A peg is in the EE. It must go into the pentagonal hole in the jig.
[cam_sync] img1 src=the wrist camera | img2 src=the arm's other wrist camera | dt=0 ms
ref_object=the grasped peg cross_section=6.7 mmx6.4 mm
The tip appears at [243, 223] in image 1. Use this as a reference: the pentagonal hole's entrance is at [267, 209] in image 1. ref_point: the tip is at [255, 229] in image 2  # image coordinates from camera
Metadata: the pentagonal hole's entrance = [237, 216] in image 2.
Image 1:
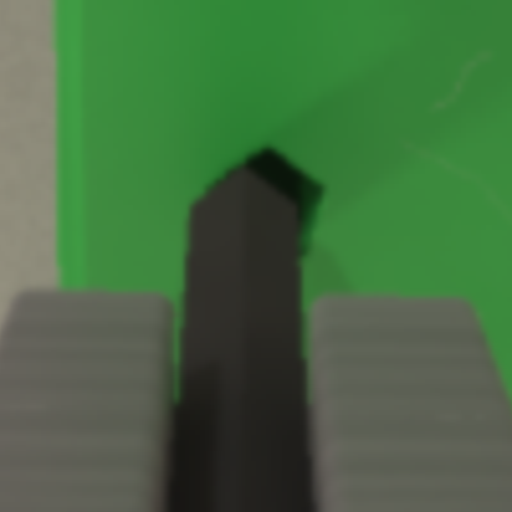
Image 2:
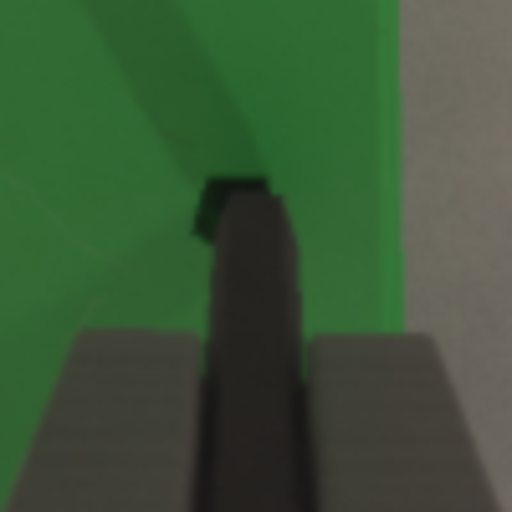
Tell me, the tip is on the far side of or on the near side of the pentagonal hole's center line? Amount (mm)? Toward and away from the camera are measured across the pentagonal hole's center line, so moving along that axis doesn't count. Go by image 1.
0 mm
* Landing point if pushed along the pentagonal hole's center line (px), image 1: [243, 207]
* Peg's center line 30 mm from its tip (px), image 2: [254, 425]
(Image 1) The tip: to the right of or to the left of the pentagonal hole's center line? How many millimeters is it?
Left, 1 mm
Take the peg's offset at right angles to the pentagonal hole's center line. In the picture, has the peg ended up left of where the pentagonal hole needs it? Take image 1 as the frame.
Yes
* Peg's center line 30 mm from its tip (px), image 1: [241, 491]
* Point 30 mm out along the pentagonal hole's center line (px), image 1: [271, 472]
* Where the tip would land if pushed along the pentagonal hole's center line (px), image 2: [255, 218]
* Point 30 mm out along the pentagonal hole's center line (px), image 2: [230, 400]
